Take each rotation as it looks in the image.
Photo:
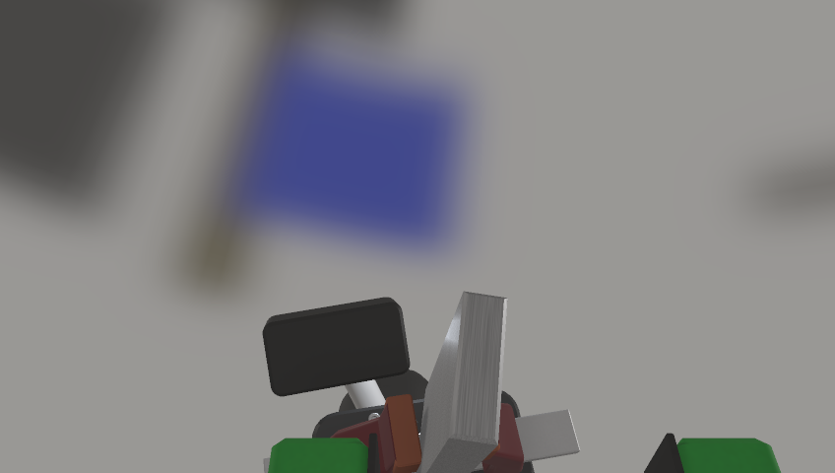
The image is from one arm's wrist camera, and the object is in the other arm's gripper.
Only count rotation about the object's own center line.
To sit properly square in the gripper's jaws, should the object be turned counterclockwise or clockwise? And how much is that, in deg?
Counterclockwise, 17°

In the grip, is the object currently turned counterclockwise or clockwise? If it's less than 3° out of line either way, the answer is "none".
Clockwise
